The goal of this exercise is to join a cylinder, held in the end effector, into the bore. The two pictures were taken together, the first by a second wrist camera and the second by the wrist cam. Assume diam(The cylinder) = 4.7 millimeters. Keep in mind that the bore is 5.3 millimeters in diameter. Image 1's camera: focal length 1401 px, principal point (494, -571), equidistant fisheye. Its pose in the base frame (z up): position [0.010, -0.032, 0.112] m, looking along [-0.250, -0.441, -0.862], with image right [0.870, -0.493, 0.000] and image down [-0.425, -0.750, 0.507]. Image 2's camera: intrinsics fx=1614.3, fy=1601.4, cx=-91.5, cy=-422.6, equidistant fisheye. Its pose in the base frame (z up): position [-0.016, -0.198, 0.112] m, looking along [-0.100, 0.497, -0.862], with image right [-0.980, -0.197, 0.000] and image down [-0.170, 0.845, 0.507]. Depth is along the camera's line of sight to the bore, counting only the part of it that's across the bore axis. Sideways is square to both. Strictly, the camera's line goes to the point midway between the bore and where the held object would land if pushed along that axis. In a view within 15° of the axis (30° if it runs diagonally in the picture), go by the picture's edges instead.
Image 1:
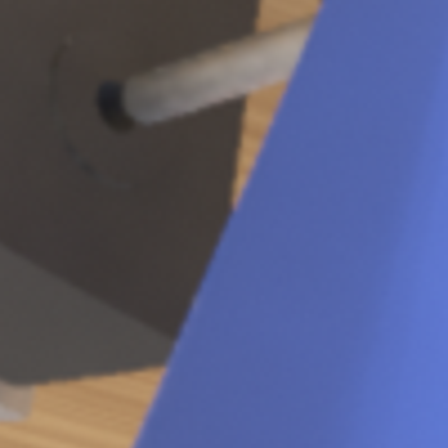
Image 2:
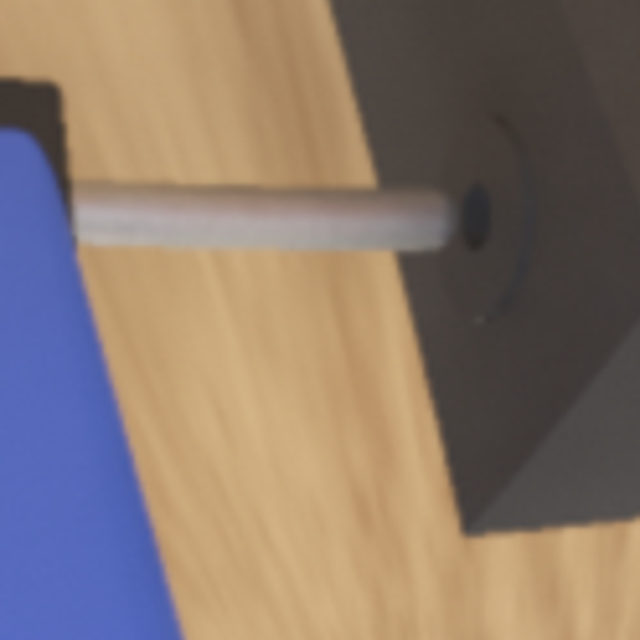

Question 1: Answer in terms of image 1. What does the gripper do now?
It's lined up and straight, so guide it straight in.
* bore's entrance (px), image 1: (116, 106)
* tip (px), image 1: (129, 103)
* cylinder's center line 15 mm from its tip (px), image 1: (251, 63)
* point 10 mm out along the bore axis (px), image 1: (194, 81)
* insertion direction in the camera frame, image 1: [-0.83, 0.48, 0.28]
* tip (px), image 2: (455, 218)
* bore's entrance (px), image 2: (475, 217)
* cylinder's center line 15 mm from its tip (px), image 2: (263, 217)
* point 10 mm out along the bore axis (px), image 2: (351, 217)
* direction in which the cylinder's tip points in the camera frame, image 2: [0.99, 0.11, 0.06]
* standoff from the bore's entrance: 2 mm
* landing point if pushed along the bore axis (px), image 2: (476, 218)
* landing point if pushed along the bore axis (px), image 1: (116, 107)
